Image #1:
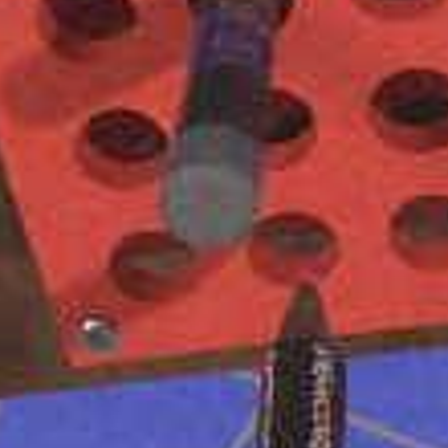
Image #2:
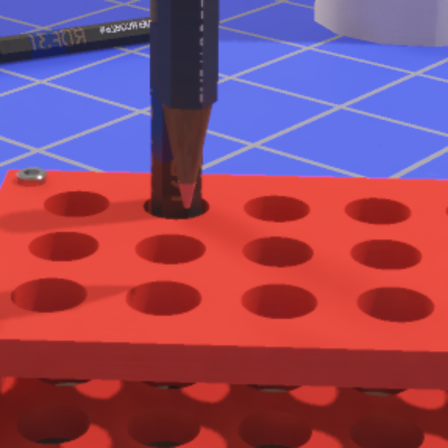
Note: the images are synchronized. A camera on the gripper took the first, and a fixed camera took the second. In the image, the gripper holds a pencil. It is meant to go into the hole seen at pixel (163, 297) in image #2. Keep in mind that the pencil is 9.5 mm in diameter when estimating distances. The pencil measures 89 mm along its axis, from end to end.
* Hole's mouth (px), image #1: (292, 250)
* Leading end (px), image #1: (307, 267)
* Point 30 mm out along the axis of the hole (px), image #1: (284, 404)
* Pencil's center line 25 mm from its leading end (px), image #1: (301, 407)
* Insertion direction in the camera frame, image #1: [-0.03, -0.70, 0.71]
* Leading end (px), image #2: (186, 207)
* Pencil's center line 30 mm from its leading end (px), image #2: (187, 29)
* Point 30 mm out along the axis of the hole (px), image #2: (163, 123)
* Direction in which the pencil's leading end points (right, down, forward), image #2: [0.00, 0.93, 0.37]
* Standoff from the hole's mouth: 13.2 mm
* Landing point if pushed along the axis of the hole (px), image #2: (186, 280)
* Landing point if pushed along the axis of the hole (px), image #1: (310, 205)
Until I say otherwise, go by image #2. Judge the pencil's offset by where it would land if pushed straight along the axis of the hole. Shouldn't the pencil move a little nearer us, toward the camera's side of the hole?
Yes
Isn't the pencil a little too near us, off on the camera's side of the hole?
No
